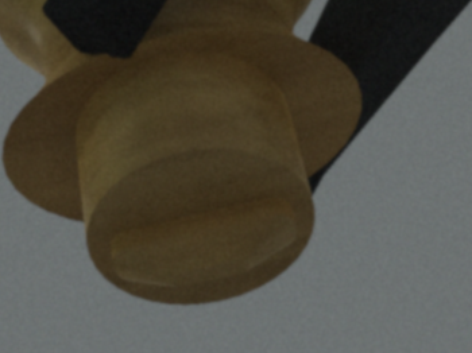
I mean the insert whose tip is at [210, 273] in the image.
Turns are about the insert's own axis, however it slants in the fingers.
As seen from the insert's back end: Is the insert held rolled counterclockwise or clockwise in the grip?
Counterclockwise
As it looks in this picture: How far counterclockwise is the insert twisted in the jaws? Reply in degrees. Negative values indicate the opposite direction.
-20
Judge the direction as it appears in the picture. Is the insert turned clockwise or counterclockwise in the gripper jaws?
Clockwise
